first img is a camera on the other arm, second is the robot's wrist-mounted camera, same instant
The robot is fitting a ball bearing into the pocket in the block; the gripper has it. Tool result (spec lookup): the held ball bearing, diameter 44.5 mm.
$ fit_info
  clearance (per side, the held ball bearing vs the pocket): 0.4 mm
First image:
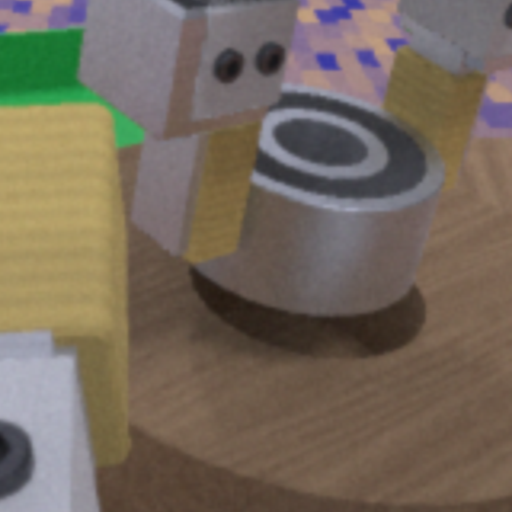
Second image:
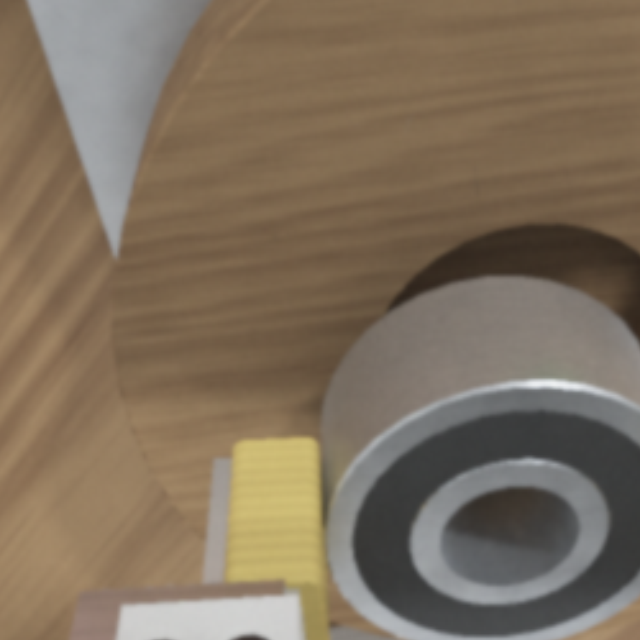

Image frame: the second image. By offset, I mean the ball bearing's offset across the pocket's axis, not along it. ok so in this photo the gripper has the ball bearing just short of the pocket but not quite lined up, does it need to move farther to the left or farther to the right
farther to the right

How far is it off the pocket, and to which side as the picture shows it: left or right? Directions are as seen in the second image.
6.6 mm to the left

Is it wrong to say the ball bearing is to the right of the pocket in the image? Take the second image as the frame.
Yes
